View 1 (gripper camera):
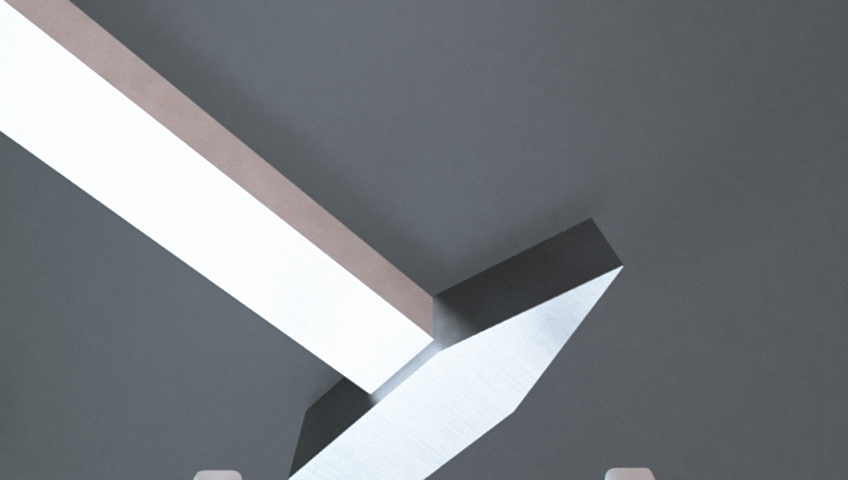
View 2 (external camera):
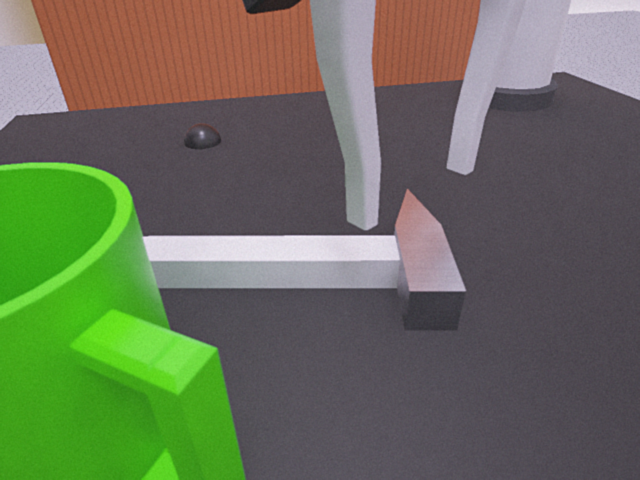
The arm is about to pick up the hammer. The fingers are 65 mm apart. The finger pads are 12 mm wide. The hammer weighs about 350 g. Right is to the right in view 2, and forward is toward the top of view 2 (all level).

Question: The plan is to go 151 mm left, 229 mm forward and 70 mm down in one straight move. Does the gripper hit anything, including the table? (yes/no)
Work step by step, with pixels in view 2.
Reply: Path of the gripper's tip: (415, 192) to (213, 146)
Height above the table: 49 mm to -21 mm
After 199 mm, a finger hits the table at (274, 141).
Answer: yes
